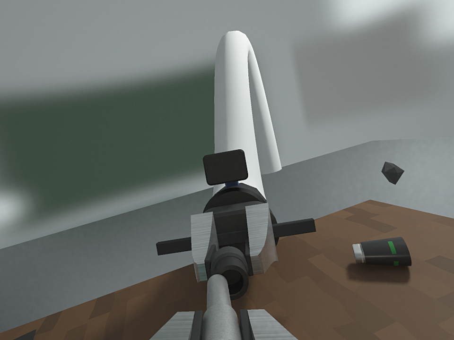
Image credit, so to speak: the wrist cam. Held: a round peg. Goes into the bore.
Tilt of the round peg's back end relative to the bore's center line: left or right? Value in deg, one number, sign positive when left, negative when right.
-2
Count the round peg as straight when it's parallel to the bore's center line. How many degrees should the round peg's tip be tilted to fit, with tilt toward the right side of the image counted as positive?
2°
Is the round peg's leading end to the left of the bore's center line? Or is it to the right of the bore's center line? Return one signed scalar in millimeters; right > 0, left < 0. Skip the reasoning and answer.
-6.1
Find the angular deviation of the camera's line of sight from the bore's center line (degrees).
24
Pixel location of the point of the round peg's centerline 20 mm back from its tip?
(219, 307)
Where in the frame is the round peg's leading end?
(217, 284)
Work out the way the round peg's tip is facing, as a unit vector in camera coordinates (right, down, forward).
[-0.07, 0.04, 1.00]
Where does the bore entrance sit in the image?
(231, 282)
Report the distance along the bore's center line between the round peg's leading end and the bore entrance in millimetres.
1.0 mm
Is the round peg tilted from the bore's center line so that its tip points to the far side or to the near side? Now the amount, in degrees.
2 deg to the far side
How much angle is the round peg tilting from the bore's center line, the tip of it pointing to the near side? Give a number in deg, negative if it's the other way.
-2
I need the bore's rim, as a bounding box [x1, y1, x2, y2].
[218, 270, 243, 294]
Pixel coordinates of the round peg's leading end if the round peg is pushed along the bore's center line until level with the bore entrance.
(217, 283)
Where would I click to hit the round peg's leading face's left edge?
(207, 285)
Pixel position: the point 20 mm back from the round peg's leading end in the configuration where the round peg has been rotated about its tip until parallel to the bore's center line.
(217, 309)
